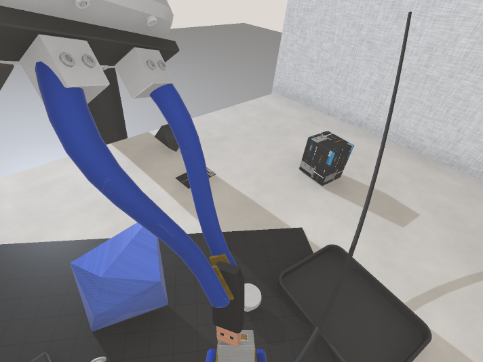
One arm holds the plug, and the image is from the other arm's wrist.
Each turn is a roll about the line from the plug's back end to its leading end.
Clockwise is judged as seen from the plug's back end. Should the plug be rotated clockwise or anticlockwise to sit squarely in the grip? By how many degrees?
0°
